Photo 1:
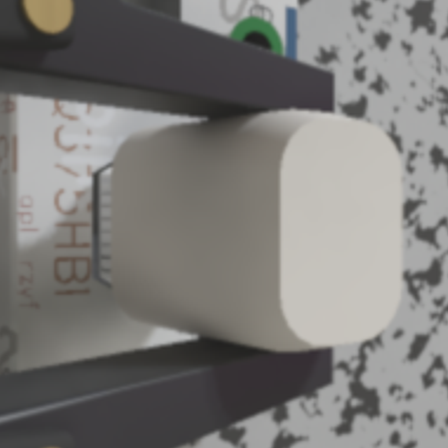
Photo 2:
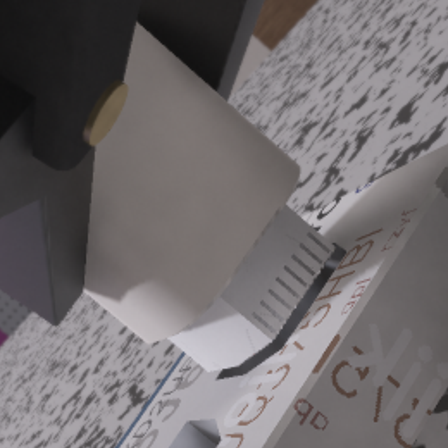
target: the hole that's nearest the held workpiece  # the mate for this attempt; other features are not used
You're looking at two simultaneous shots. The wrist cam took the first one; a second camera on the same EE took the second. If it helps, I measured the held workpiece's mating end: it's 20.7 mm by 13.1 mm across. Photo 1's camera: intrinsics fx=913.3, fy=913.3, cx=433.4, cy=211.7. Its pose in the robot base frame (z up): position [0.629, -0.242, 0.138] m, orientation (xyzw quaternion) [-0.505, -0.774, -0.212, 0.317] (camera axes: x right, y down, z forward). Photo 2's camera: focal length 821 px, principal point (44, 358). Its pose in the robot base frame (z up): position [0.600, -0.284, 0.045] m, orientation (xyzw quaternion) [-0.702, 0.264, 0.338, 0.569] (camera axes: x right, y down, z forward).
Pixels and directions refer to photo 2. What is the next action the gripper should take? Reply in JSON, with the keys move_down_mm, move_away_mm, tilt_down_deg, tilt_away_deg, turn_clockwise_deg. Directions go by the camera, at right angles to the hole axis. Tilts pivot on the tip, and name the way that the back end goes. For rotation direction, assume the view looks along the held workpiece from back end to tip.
{"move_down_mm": -0.2, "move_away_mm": -0.2, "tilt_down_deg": 0, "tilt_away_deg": 0, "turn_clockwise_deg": 0}
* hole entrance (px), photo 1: (138, 224)
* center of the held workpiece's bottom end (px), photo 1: (143, 224)
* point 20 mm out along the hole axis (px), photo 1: (211, 227)
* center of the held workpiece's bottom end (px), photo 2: (277, 303)
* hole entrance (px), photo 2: (284, 308)
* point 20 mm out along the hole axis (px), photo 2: (164, 205)
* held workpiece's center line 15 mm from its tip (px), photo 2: (186, 227)
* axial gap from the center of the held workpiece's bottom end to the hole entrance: 1.1 mm
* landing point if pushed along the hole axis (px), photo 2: (283, 309)
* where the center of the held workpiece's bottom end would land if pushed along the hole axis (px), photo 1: (139, 224)
